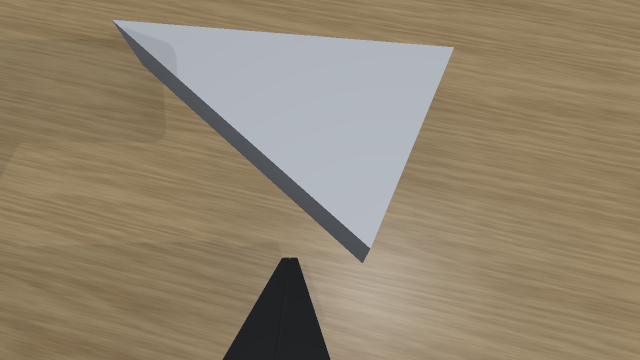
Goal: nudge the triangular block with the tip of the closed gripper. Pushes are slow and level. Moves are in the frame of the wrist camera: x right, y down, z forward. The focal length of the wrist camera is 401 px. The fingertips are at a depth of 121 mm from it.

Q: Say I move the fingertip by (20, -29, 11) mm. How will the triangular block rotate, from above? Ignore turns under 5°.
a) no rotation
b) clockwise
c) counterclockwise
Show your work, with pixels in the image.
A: The push goes from (290, 264) to (352, 168).
In the image, it goes mostly up.
The center of mass is at (307, 115). Projected to the push's height, it's at (307, 120).
The push's line passes right of the center of mass.
Pushing up, right of the center of mass, turns it counterclockwise.
Answer: c
